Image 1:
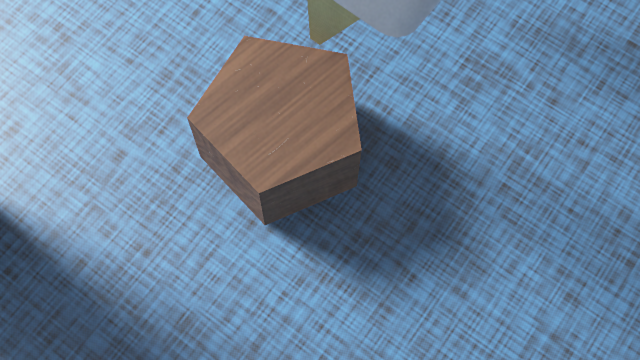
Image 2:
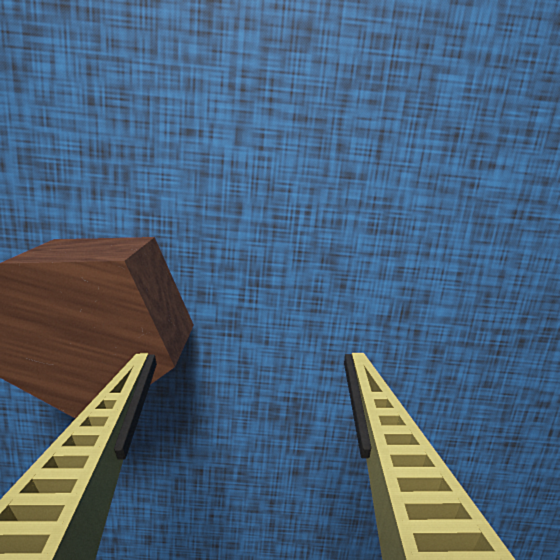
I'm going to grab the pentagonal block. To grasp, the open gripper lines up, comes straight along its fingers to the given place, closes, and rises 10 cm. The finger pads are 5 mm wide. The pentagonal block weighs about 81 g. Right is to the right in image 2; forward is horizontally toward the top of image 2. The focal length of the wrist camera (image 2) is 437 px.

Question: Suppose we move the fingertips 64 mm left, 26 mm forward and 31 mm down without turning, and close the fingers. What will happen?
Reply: It's held firmly, and lifts cleanly.
